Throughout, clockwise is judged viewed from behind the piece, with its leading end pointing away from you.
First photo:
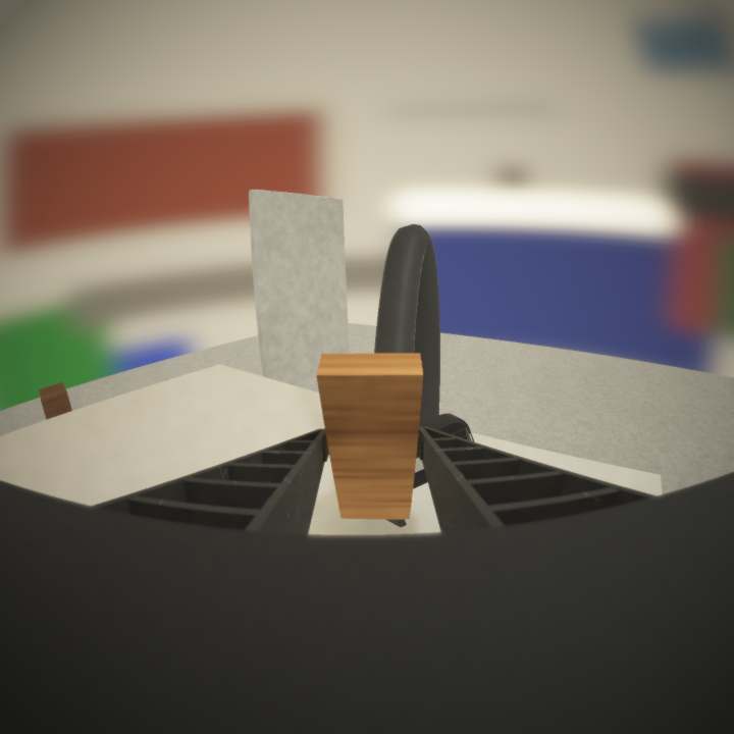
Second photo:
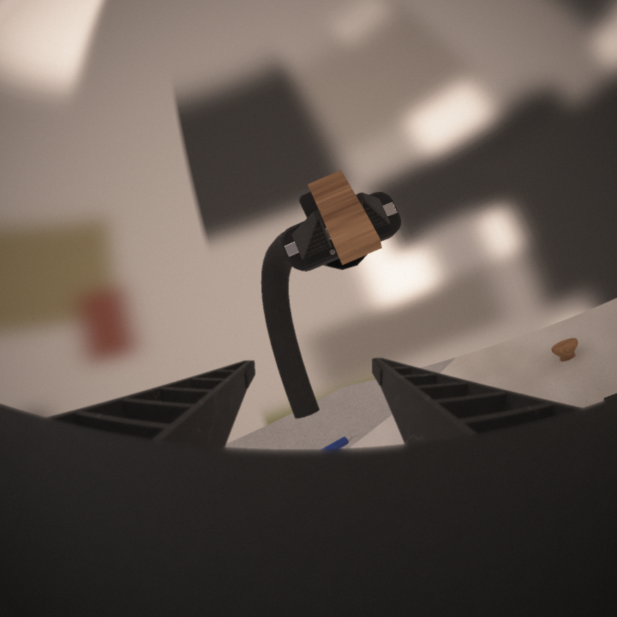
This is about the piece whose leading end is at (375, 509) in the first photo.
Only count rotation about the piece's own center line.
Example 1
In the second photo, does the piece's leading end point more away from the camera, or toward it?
Toward
